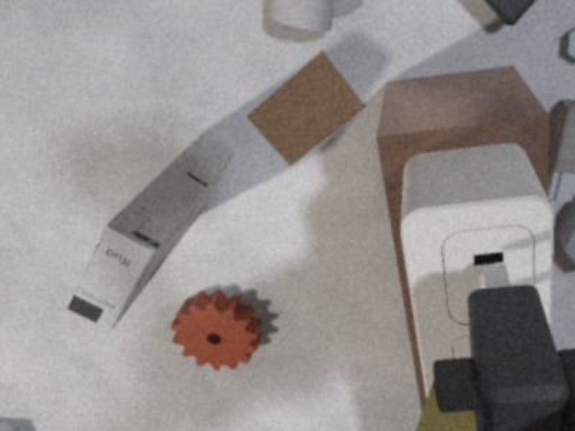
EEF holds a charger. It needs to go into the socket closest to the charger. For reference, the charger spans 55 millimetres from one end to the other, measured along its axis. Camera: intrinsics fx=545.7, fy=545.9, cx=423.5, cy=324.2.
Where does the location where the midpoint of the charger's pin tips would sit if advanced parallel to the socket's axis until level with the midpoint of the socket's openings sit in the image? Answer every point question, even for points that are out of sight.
(491, 275)
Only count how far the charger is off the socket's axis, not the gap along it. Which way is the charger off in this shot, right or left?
It's off to the right.
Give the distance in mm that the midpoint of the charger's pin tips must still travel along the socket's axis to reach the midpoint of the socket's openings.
5 mm
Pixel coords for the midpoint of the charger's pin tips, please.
(494, 285)
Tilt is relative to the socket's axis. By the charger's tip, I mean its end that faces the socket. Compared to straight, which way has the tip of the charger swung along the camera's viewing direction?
Toward the camera
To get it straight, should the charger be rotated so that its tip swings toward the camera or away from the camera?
Away from the camera
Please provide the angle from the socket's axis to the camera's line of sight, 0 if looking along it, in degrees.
32°
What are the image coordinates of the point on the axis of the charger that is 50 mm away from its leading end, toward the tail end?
(522, 422)
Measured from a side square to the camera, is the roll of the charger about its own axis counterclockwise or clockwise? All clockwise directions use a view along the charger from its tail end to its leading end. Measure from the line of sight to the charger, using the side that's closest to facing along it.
Clockwise
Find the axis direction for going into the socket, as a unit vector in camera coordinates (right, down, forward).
[-0.01, -0.59, 0.81]
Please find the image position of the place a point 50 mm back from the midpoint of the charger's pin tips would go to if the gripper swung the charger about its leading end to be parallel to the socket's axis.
(522, 414)
